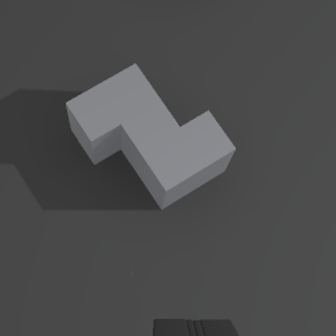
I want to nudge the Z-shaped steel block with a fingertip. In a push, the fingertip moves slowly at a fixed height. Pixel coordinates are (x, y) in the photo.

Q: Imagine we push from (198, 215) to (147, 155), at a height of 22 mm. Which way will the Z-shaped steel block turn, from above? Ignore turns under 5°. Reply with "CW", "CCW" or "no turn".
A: CW
